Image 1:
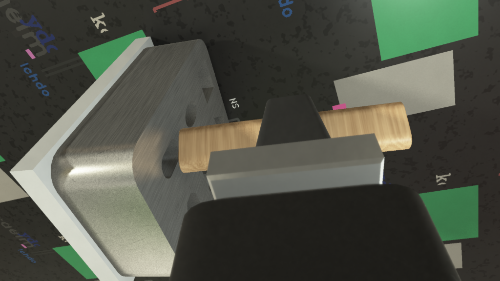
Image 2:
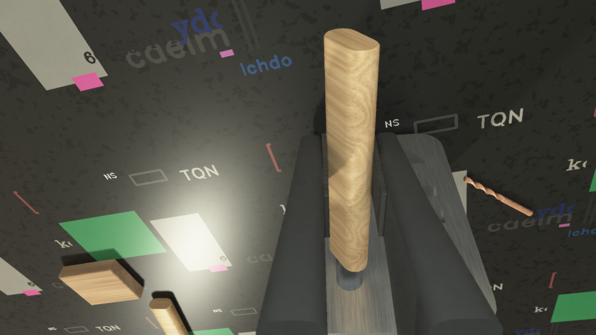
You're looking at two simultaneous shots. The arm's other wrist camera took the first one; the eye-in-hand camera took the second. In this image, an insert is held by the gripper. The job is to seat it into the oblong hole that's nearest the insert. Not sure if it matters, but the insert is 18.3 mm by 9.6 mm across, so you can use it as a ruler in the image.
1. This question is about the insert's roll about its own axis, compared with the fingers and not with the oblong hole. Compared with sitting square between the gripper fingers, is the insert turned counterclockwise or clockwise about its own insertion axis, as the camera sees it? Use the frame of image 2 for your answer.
Counterclockwise

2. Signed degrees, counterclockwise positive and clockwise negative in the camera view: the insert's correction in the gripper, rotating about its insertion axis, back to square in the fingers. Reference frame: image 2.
-31°

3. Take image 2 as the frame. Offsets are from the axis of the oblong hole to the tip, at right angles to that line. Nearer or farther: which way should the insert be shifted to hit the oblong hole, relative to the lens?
Nearer

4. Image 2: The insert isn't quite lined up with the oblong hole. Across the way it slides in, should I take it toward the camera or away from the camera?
toward

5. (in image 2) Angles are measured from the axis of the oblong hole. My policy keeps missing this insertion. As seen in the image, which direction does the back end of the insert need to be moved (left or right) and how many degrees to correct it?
Left, 2 degrees

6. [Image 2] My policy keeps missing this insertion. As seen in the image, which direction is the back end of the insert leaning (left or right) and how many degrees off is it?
Right, 2 degrees

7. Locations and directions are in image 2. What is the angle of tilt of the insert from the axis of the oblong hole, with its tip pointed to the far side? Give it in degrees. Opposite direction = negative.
-6

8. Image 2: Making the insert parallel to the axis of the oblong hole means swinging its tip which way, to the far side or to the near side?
far side

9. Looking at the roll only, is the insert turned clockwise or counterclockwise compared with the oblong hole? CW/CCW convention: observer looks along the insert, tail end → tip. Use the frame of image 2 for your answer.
counterclockwise
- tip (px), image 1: (182, 150)
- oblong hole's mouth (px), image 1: (171, 158)
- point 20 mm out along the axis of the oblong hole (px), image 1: (219, 154)
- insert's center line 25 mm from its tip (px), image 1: (243, 143)
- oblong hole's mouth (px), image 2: (348, 269)
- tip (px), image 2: (347, 254)
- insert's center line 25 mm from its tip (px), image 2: (348, 207)
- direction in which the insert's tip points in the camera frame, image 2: [0.06, 0.79, 0.61]
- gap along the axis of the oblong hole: 3.5 mm
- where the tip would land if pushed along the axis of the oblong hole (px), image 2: (348, 260)
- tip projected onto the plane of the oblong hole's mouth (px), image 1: (174, 151)
